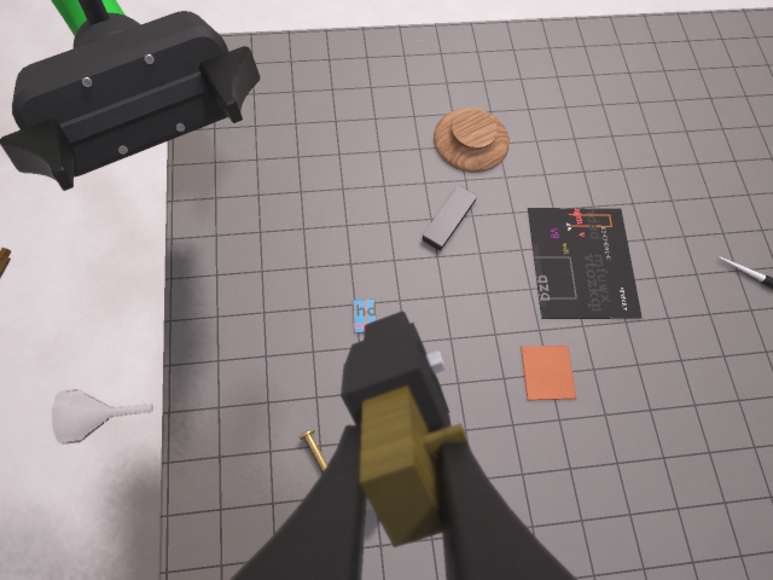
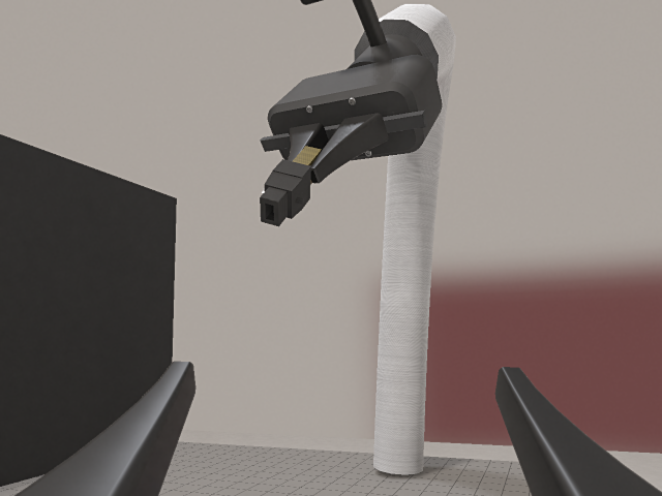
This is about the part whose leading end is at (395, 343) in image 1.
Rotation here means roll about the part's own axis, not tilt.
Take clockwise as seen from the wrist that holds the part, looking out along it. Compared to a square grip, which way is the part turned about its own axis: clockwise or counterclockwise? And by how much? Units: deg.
22 degrees counterclockwise
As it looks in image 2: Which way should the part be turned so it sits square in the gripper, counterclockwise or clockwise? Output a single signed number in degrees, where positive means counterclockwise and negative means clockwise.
+22
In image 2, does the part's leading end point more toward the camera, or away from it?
Toward
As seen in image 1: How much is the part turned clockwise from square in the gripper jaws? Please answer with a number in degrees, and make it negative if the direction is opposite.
-22
